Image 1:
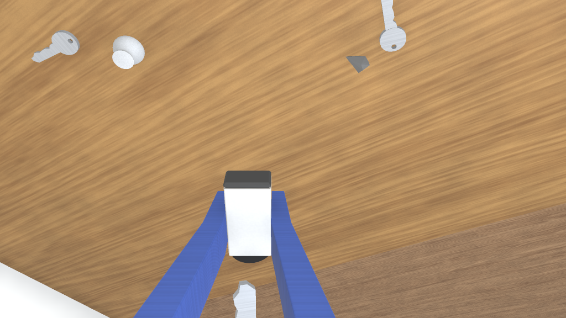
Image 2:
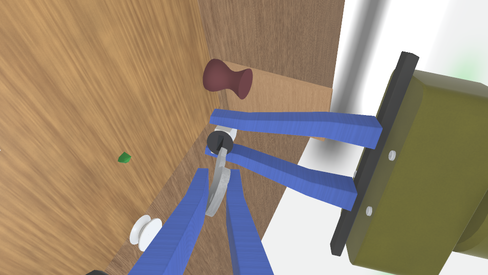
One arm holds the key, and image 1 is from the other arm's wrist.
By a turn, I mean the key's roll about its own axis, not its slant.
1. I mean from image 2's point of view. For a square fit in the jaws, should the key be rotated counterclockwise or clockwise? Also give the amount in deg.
Counterclockwise, 23°
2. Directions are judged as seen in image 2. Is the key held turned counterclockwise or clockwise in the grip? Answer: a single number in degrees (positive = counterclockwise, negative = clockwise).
-23
